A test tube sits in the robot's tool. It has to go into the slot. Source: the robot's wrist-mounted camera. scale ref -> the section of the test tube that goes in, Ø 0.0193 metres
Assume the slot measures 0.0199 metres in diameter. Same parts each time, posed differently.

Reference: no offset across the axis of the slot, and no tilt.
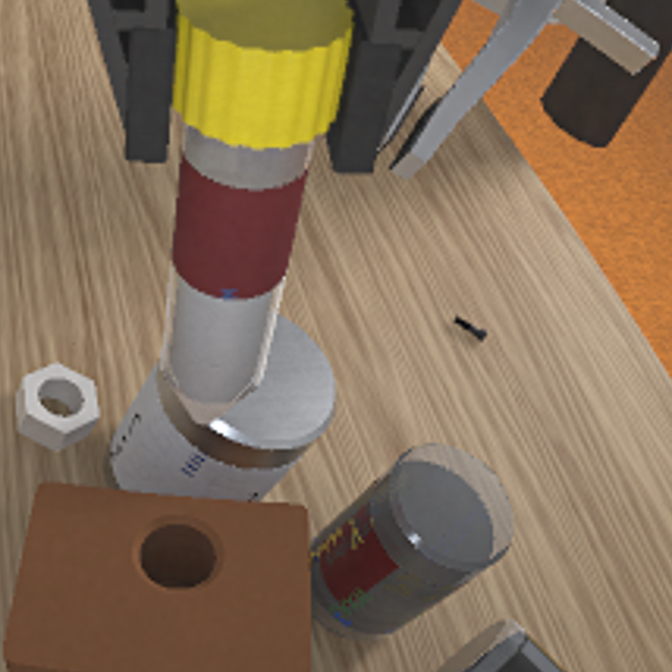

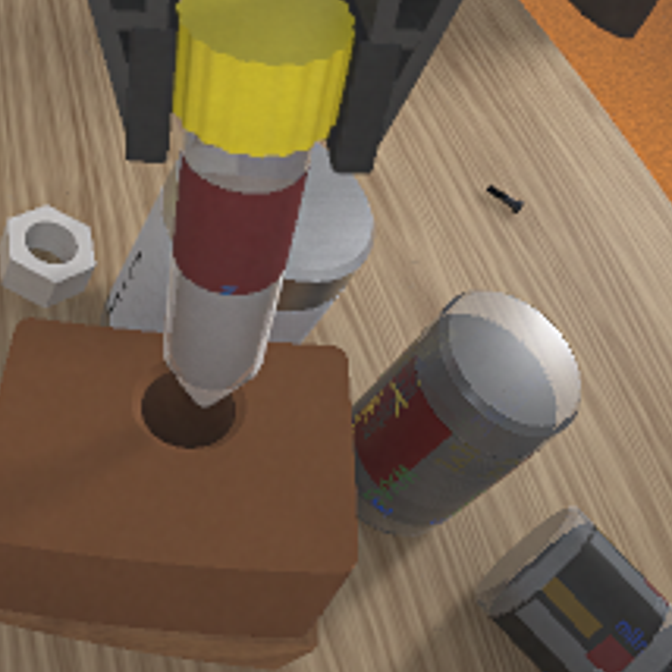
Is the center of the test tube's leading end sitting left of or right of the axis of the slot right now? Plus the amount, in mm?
3 mm right
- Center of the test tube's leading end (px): [204, 396]
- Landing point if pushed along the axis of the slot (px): [203, 403]
